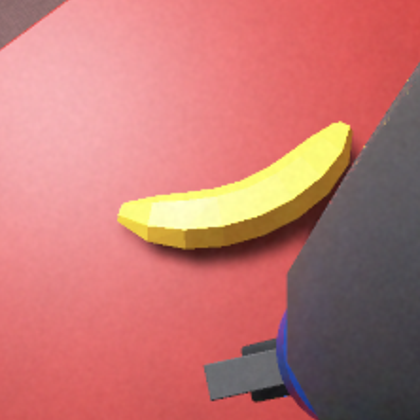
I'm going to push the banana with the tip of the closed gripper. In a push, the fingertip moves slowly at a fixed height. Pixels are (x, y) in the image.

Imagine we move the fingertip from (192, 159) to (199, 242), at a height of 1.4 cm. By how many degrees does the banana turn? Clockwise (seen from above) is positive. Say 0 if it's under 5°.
-34
